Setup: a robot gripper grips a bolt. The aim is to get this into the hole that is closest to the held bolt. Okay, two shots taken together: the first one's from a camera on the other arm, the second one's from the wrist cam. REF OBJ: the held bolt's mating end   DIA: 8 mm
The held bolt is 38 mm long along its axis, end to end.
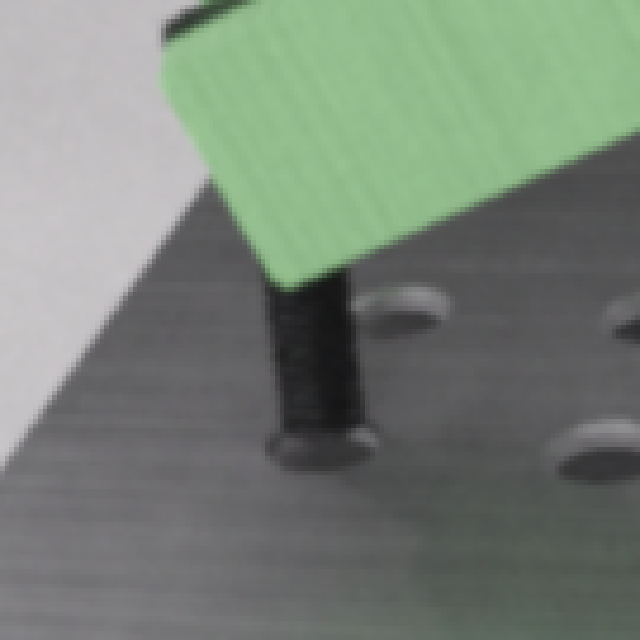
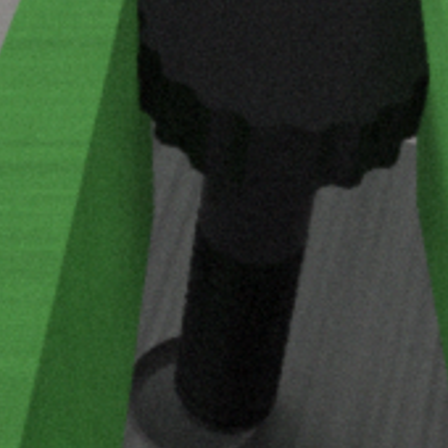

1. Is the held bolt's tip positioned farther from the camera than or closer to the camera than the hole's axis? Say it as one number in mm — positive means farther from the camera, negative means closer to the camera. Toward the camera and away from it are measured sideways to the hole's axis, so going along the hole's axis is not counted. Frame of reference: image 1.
2.3
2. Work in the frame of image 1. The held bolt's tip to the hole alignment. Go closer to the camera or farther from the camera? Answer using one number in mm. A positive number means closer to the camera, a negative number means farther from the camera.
2.3
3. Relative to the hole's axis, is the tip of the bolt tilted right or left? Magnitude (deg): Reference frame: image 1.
1 degree left
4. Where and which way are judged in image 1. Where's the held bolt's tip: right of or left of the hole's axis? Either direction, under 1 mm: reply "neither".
neither
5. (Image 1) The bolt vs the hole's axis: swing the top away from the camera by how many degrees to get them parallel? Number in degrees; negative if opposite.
-6
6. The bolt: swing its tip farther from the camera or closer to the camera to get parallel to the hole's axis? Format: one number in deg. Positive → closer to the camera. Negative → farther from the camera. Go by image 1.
-6
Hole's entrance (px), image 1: [324, 442]
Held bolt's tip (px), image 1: [324, 425]
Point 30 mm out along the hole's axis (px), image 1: [282, 133]
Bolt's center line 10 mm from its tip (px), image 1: [311, 322]
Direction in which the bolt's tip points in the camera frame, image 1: [0.14, 0.88, 0.45]
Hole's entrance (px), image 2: [194, 394]
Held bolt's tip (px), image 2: [224, 390]
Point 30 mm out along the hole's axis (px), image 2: [188, 110]
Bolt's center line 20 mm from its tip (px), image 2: [255, 209]
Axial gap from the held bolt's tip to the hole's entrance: 0.5 mm
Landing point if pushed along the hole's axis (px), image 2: [224, 394]
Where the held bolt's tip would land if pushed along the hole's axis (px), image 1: [324, 430]
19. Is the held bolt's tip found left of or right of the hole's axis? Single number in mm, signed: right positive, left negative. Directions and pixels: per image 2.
2.3
